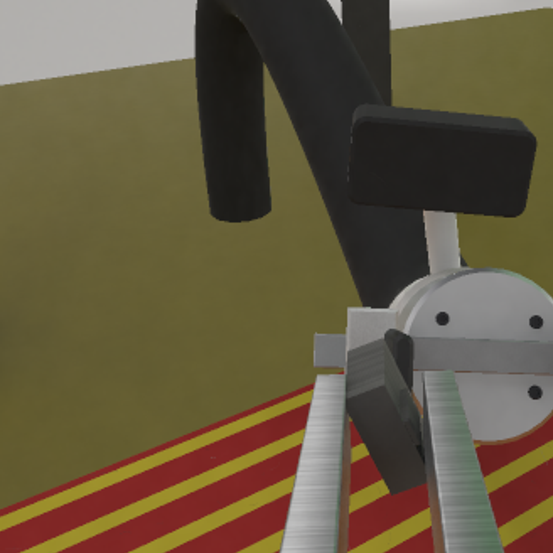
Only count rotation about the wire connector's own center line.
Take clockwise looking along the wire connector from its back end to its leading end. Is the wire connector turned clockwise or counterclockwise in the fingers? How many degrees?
21.4° counterclockwise

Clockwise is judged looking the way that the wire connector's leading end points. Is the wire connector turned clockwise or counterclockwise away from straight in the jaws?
Counterclockwise

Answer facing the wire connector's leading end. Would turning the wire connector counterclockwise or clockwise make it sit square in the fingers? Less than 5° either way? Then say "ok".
Counterclockwise
